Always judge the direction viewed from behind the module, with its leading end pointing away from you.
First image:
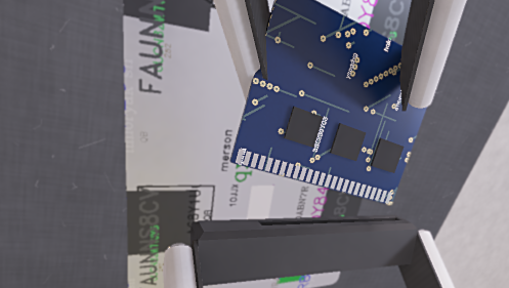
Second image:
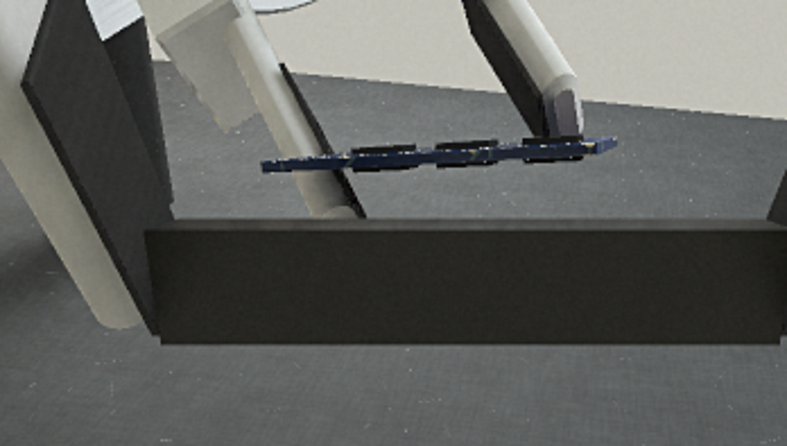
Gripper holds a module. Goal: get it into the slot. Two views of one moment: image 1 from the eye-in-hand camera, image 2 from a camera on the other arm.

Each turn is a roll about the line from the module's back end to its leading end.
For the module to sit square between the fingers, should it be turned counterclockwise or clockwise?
Clockwise
